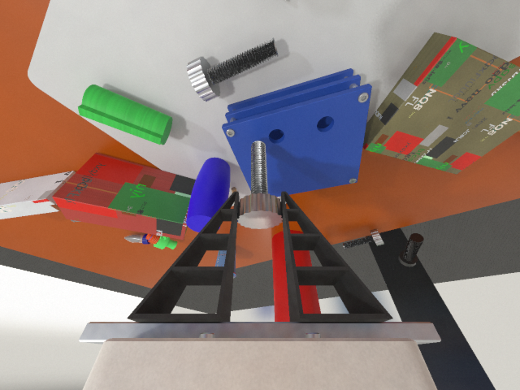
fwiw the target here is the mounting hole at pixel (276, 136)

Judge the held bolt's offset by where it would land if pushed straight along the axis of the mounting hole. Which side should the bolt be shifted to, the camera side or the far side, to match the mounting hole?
The camera side, 2.3 mm.

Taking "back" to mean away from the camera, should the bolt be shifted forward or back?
forward

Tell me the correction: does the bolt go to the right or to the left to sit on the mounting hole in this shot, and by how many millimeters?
To the right, 15.3 millimeters

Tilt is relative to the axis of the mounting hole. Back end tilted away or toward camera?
away

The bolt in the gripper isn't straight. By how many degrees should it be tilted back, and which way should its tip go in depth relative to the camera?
11°, tip away from the camera

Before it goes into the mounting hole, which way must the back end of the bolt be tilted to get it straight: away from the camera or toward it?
The back end must be tilted 11° toward the camera.
